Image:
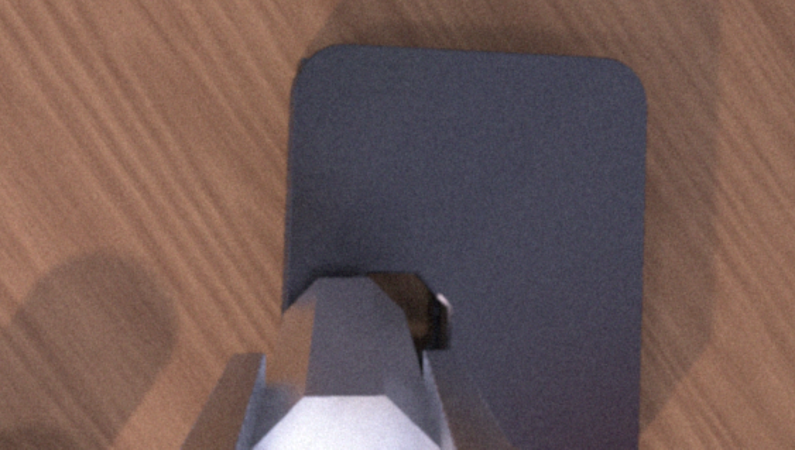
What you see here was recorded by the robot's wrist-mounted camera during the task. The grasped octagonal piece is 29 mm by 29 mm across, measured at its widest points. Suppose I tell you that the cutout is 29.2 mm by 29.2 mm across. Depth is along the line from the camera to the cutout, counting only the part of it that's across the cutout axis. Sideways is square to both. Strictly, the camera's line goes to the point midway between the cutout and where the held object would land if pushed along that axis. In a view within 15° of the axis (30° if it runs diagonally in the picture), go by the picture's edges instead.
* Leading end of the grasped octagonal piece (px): (344, 337)
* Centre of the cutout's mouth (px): (391, 332)
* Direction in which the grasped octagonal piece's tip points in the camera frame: [-0.02, -0.03, 1.00]
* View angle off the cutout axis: 19.5°
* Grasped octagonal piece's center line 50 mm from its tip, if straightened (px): (382, 421)
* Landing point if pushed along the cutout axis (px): (341, 330)
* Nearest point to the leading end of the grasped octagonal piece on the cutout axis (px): (396, 339)
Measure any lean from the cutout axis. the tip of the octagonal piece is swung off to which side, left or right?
right
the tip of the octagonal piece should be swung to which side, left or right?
left
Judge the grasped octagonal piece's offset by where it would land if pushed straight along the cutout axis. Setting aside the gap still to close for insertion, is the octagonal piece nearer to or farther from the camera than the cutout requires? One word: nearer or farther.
nearer
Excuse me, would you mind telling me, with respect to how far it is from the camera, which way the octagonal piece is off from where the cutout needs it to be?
Too near the camera
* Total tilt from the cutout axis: 8.0°
